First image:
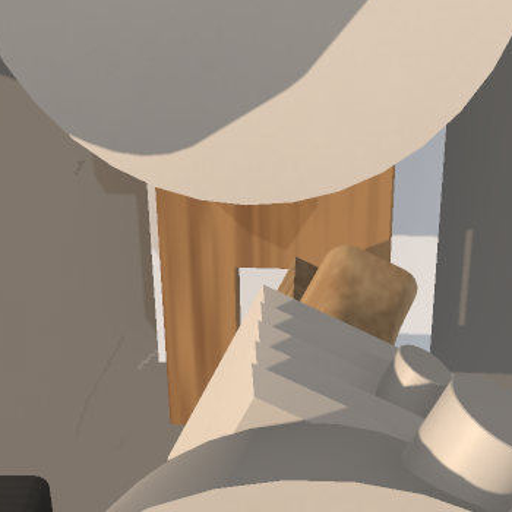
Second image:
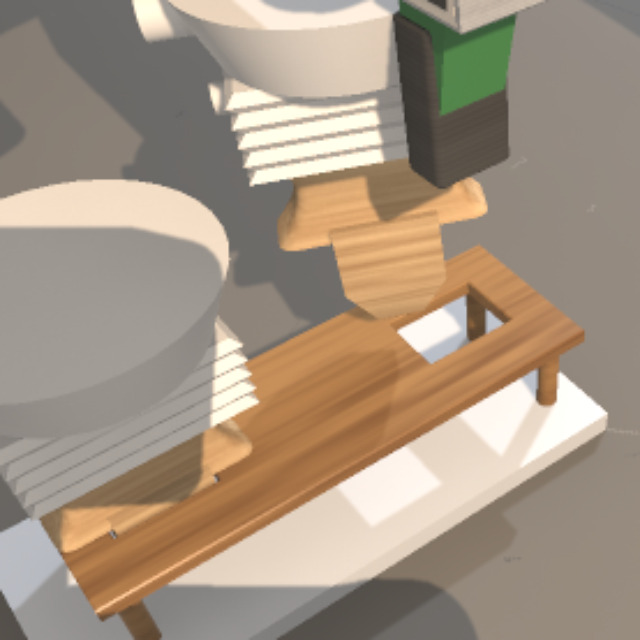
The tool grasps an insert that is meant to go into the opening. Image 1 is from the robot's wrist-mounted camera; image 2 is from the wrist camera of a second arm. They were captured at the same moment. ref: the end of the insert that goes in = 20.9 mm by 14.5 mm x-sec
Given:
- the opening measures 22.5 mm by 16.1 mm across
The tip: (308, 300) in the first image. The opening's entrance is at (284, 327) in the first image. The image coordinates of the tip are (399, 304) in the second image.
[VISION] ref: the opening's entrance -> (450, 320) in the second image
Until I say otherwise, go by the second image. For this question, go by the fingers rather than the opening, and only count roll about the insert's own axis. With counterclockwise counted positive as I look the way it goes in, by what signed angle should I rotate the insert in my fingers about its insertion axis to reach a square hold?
27°

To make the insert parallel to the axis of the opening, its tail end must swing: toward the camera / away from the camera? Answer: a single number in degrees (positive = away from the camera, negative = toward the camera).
0

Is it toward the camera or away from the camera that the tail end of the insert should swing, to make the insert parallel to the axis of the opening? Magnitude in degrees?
0°

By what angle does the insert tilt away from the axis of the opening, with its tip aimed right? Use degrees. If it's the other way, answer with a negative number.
3

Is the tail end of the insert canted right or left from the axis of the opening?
Left

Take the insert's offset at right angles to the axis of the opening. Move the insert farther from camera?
Yes

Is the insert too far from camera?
No

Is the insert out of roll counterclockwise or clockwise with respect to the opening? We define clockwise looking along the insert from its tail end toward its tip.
Clockwise

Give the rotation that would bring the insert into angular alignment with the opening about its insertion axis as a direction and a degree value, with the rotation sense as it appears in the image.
anticlockwise 27 deg
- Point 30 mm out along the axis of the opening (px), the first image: (269, 445)
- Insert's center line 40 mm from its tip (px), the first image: (304, 465)
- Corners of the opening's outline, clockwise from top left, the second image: (388, 323), (468, 281), (511, 318), (430, 363)
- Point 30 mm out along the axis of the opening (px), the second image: (444, 211)
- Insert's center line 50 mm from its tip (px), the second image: (358, 94)
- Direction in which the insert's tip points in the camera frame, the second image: [0.07, 0.61, 0.79]
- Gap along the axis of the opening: 7.7 mm
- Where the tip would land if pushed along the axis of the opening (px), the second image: (401, 329)
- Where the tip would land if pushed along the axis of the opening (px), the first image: (310, 276)
